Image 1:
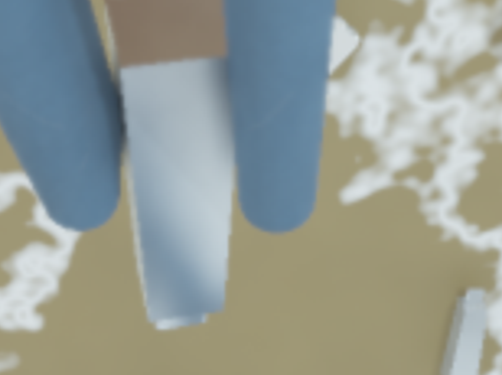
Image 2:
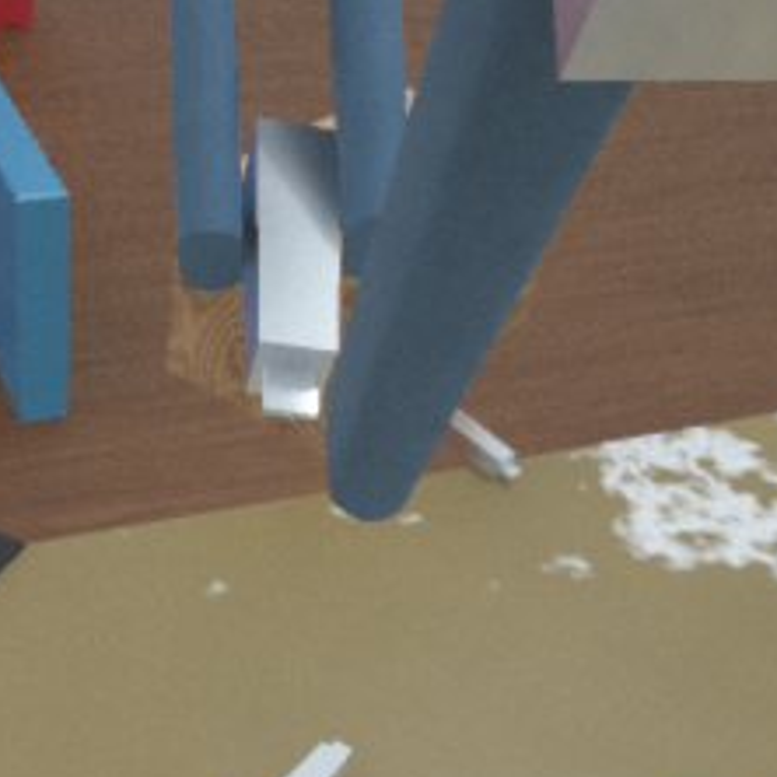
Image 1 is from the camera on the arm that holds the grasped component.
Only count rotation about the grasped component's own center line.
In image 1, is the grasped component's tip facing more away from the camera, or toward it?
away
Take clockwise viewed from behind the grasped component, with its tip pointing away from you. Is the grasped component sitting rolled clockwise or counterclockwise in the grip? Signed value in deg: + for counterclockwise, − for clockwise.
14
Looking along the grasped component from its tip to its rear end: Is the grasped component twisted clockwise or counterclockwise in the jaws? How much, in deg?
clockwise, 14°
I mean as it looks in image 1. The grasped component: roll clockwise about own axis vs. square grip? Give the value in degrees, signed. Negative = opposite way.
-14
